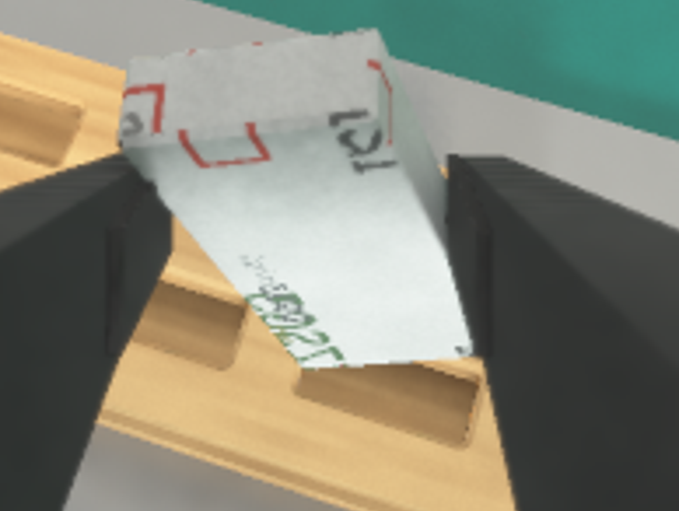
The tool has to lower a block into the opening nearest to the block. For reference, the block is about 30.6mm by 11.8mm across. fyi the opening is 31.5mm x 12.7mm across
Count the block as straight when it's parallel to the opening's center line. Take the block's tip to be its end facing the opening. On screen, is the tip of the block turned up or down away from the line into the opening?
down
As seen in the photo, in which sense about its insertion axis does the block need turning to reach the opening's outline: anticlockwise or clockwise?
clockwise
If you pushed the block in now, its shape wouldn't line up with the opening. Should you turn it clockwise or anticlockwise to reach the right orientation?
Turn it clockwise.
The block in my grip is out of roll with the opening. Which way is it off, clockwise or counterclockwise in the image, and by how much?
Counterclockwise, by 17°.
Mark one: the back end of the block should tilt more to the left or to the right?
right
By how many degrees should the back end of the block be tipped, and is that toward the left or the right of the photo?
15°, toward the right.
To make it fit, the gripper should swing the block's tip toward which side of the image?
Left
